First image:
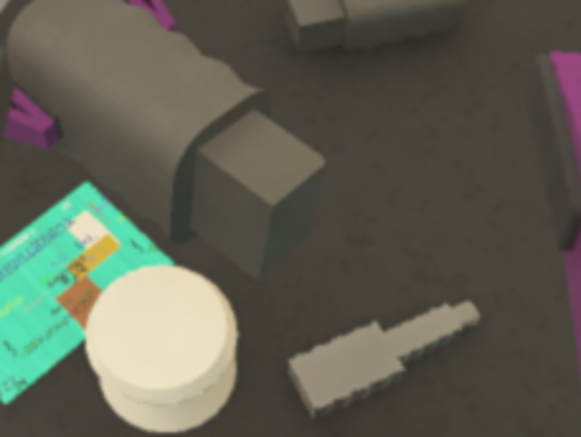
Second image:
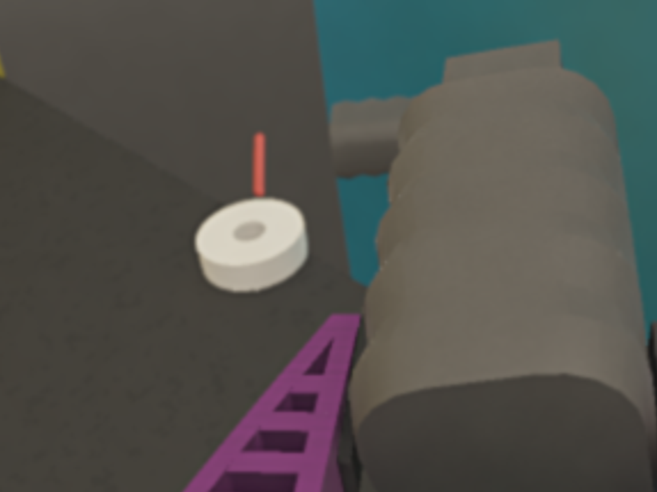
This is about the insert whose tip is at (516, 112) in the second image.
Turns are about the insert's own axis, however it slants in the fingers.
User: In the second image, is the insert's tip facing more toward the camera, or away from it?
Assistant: away

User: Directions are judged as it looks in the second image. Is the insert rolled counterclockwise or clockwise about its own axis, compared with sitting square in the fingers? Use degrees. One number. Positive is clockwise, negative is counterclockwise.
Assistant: -12

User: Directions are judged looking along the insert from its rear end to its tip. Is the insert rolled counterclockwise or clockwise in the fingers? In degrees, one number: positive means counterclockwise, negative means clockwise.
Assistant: 12

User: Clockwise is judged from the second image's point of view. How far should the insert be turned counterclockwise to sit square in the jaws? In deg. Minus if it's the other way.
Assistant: -12

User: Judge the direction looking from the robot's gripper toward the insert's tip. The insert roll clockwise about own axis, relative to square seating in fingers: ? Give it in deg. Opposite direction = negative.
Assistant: -12
